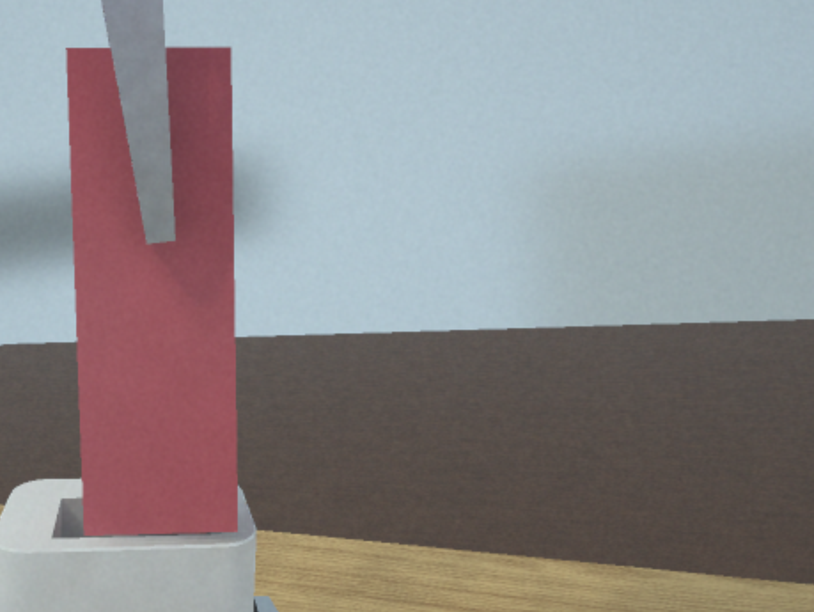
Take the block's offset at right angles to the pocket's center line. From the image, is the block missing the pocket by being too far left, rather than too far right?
No
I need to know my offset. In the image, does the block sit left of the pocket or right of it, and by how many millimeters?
Right of it, 5 mm
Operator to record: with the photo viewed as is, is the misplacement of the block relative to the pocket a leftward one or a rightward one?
Rightward
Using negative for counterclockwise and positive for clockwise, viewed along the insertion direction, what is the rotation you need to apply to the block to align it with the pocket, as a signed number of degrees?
-6°
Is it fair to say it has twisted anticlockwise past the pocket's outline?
No
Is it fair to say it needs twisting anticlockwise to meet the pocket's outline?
Yes
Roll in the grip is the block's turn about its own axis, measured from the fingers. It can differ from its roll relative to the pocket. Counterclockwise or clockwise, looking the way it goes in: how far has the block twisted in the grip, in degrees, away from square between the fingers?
clockwise, 6 degrees
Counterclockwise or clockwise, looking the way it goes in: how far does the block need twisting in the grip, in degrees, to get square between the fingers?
counterclockwise, 6 degrees
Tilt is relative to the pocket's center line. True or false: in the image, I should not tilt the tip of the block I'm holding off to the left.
False
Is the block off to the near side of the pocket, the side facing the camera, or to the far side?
near
